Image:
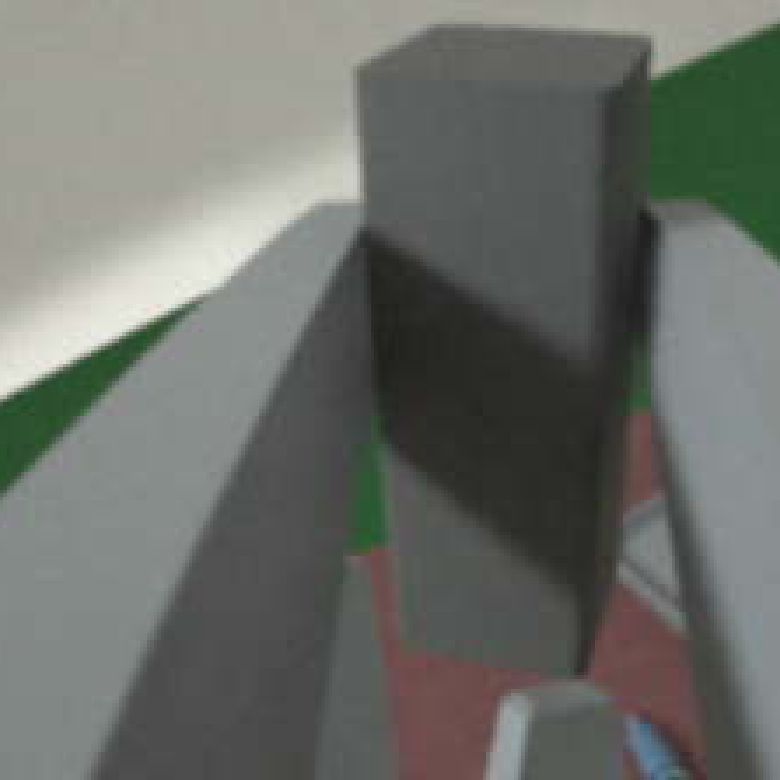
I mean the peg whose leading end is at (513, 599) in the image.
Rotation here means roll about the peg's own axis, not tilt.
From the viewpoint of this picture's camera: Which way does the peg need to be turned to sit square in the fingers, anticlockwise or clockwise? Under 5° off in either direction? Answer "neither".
Anticlockwise
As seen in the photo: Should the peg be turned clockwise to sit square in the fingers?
No
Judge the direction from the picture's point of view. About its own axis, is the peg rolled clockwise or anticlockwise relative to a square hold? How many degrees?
Clockwise, 16°
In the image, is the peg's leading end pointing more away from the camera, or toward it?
Away
